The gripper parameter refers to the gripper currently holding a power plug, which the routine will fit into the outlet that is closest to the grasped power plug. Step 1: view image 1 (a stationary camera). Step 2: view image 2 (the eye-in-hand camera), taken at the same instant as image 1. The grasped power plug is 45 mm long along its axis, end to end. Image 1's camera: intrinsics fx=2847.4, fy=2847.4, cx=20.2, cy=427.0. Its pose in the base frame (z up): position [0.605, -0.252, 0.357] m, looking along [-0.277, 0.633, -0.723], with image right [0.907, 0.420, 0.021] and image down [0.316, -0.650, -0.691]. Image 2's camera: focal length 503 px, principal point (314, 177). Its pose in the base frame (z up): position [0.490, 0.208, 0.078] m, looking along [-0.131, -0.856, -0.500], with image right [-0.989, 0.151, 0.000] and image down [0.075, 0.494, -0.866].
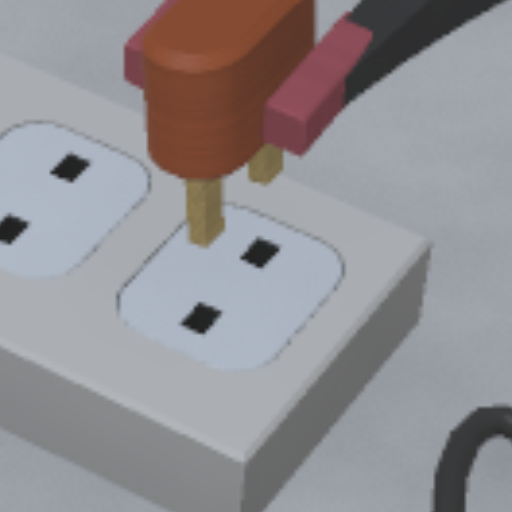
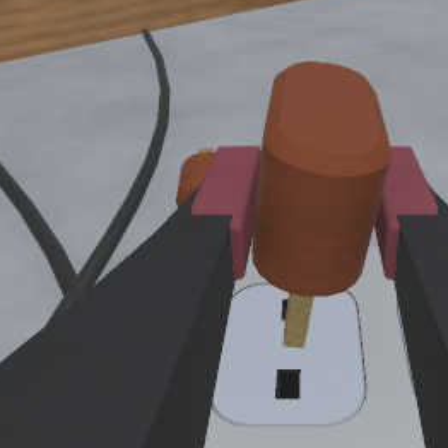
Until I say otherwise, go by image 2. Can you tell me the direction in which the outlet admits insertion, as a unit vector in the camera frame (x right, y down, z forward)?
[0.00, 0.87, 0.50]

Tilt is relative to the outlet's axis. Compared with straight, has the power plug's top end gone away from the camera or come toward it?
Toward

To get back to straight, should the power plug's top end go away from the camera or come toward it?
Away

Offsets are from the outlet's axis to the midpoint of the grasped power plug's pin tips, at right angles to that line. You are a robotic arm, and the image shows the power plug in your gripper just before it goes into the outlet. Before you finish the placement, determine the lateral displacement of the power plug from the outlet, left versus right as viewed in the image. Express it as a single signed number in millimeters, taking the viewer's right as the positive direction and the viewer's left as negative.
+1.6 mm

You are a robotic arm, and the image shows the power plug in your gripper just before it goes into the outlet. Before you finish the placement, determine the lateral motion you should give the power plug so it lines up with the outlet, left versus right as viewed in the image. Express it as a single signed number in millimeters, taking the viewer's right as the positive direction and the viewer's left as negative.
-1.6 mm

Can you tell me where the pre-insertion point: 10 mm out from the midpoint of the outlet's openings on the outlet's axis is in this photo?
(289, 312)

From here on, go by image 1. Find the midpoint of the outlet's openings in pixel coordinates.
(231, 285)

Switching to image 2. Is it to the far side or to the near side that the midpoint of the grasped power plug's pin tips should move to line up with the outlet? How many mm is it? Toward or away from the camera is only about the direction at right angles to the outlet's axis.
2.4 mm to the far side

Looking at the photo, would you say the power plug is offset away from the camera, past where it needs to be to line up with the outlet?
No

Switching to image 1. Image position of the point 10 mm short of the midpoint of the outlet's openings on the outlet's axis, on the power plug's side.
(235, 246)

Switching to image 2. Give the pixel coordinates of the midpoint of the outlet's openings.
(290, 343)

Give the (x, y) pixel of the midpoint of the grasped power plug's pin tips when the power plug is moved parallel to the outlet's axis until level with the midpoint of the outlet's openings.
(297, 351)

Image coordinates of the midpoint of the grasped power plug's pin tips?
(295, 294)

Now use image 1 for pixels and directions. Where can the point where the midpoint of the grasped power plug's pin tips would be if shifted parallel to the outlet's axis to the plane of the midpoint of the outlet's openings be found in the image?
(229, 274)

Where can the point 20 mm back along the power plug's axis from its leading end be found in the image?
(233, 117)

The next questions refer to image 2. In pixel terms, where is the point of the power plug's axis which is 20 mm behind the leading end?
(308, 220)

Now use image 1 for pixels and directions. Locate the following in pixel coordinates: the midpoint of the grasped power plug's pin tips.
(236, 206)

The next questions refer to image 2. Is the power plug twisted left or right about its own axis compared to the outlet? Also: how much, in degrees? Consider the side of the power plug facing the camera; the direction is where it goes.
0.0 degrees

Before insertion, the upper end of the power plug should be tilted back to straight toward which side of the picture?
Left

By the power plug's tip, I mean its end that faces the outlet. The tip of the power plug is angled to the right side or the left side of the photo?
It is angled to the left side.

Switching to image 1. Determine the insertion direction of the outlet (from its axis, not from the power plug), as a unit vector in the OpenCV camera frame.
[-0.02, 0.69, 0.72]
